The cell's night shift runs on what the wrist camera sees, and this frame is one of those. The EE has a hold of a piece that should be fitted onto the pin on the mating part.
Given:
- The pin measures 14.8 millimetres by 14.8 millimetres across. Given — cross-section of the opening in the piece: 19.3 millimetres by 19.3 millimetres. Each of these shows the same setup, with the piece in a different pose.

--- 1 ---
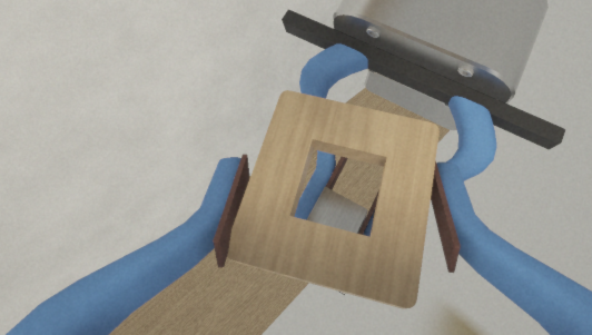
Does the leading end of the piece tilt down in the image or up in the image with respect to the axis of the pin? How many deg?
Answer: up, 2°
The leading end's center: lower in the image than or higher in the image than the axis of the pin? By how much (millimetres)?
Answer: higher, 2.2 mm
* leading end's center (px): [339, 193]
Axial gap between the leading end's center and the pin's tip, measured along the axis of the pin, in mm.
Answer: Hard to tell when looking along the axis: probably 17 to 31 mm. A look from the side would help.

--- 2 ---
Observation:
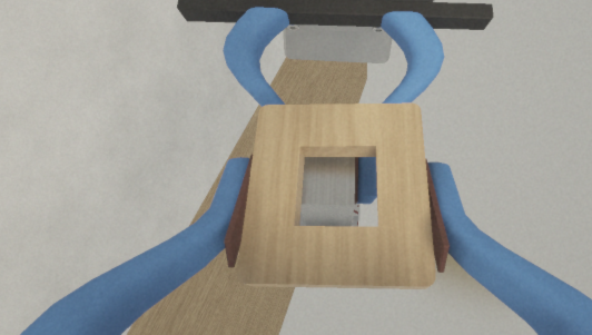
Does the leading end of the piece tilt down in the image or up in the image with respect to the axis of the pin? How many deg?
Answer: down, 2°
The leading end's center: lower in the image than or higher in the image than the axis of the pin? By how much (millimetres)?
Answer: lower, 5.5 mm
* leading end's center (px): [339, 193]
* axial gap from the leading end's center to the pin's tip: 4.7 mm

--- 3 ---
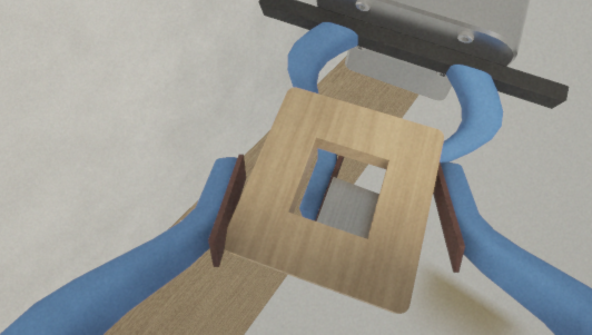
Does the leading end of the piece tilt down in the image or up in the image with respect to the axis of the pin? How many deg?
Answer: down, 1°
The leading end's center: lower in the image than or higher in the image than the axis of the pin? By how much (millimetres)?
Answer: higher, 2.6 mm
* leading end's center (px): [340, 193]
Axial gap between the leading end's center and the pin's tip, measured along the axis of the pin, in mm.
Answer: Hard to tell when looking along the axis: probably 6 to 19 mm. A look from the side would help.

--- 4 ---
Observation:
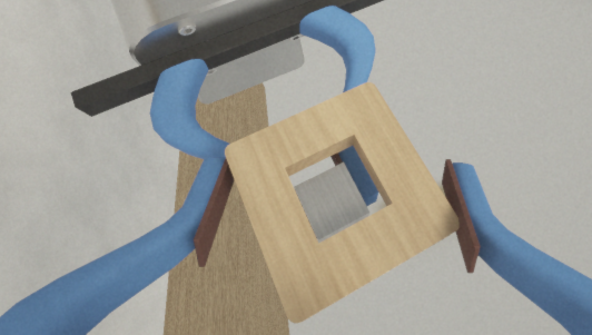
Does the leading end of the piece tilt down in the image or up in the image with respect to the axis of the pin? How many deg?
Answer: 0°
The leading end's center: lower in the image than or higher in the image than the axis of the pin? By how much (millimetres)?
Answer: higher, 1.1 mm
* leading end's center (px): [337, 193]
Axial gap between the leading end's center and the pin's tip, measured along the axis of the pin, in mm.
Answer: Hard to tell when looking along the axis: probably 0 to 12 mm. A look from the side would help.

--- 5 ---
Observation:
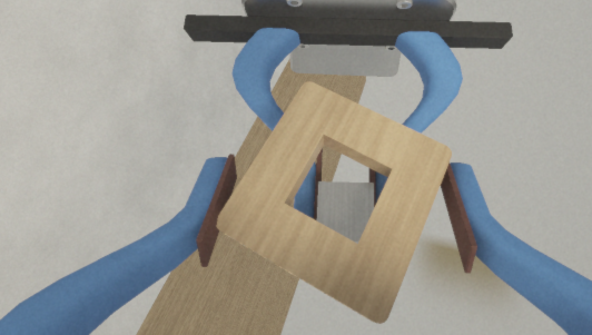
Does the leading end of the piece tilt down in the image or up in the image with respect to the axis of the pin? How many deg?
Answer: up, 1°
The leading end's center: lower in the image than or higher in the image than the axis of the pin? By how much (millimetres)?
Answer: higher, 3.6 mm
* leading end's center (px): [338, 193]
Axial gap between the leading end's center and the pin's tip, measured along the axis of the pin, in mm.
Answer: Hard to tell when looking along the axis: probably 1 to 13 mm. A look from the side would help.

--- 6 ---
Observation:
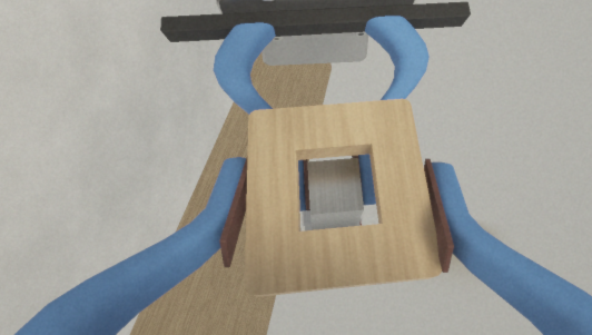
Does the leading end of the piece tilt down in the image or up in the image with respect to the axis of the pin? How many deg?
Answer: down, 1°
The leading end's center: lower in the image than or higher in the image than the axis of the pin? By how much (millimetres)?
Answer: lower, 4.5 mm
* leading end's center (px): [337, 193]
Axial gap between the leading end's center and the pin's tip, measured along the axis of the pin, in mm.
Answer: Hard to tell when looking along the axis: probably 7 to 20 mm. A look from the side would help.

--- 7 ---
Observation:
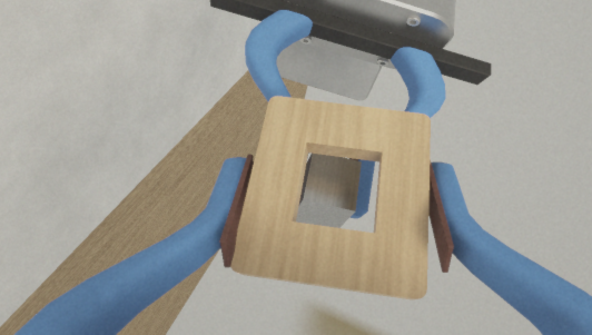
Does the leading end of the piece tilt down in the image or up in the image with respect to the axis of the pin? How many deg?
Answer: up, 6°
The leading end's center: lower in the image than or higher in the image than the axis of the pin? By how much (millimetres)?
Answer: lower, 6.7 mm
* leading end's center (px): [338, 193]
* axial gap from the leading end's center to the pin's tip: 7.9 mm

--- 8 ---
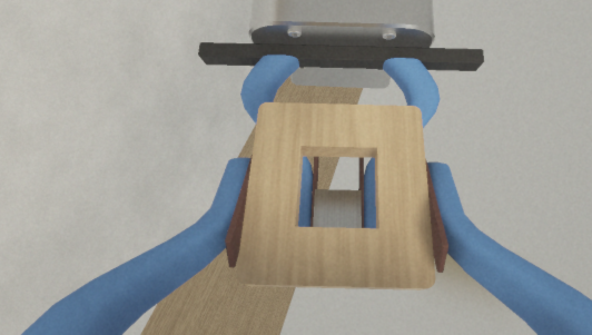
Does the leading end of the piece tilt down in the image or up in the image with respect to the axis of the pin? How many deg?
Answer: 0°
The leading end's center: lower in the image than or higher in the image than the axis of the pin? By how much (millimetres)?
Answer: 0.0 mm
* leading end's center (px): [338, 193]
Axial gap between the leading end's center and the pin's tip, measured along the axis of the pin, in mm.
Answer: Hard to tell when looking along the axis: probably 23 to 37 mm. A look from the side would help.
